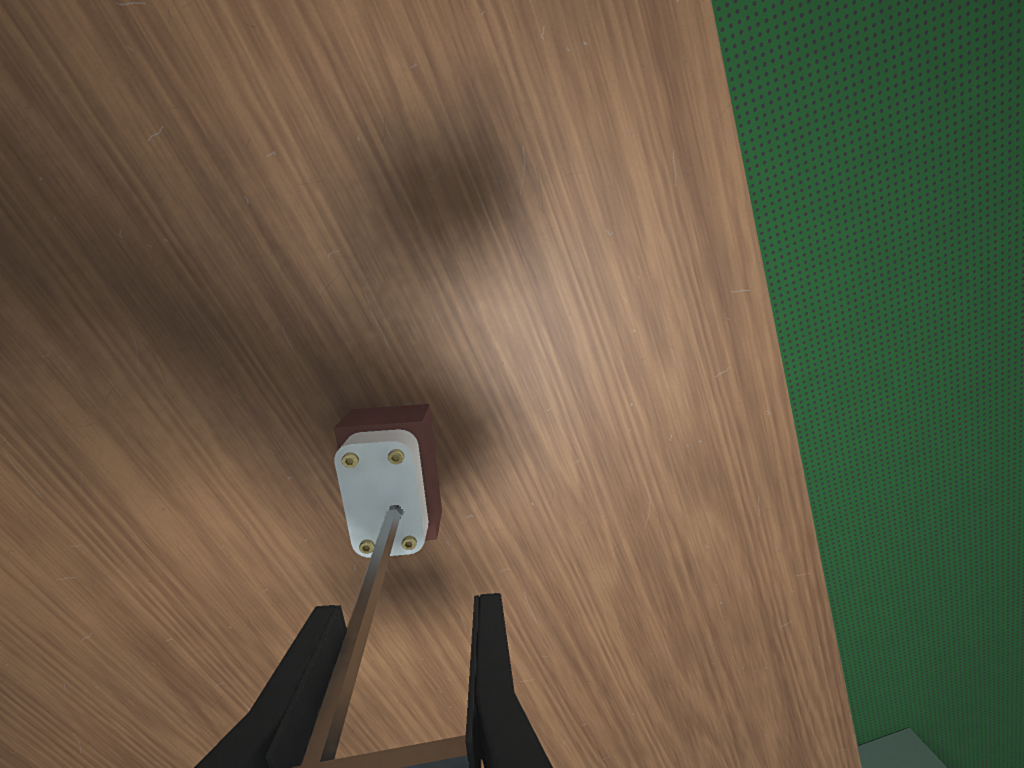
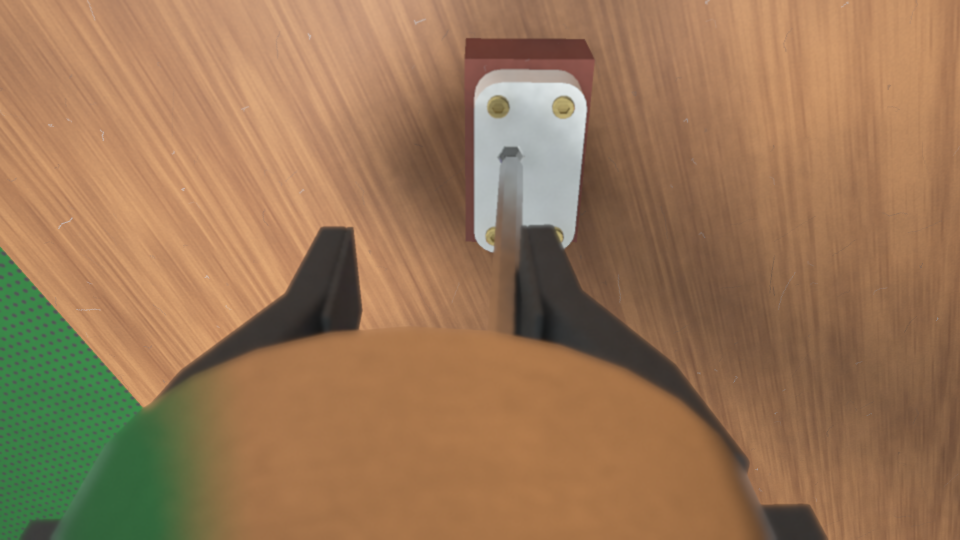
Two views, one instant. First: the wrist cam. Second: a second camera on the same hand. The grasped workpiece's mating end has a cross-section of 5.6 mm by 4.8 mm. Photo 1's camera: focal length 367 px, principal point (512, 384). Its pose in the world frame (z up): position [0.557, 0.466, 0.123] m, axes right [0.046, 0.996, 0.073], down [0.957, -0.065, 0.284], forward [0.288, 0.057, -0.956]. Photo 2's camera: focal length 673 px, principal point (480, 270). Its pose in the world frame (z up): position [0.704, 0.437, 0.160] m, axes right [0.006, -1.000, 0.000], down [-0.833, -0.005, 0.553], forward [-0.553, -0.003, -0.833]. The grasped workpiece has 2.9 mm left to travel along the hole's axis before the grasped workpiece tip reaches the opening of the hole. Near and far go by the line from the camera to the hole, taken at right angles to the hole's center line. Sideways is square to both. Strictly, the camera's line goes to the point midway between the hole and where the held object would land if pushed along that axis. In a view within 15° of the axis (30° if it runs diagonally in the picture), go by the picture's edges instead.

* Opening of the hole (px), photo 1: (395, 512)
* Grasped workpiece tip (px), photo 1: (392, 515)
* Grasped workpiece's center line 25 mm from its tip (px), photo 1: (376, 568)
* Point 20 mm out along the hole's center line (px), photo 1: (379, 553)
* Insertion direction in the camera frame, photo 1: [-0.07, -0.28, 0.96]
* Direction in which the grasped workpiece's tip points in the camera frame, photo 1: [-0.13, -0.25, 0.96]
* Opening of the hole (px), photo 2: (511, 157)
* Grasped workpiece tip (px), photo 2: (511, 165)
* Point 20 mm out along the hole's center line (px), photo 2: (514, 195)
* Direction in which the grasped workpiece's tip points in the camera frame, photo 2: [0.06, -0.58, 0.82]
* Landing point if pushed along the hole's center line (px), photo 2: (511, 160)
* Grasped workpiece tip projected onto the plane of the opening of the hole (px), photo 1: (394, 510)
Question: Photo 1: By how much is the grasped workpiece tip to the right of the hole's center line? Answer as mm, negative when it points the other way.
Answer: -0.4
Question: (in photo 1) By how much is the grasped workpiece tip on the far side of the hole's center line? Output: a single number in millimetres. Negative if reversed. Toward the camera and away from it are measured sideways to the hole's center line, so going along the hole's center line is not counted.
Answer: -0.8
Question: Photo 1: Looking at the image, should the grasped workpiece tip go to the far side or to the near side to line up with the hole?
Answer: Far side
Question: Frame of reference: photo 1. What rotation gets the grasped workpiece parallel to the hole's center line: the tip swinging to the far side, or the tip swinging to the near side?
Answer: Near side
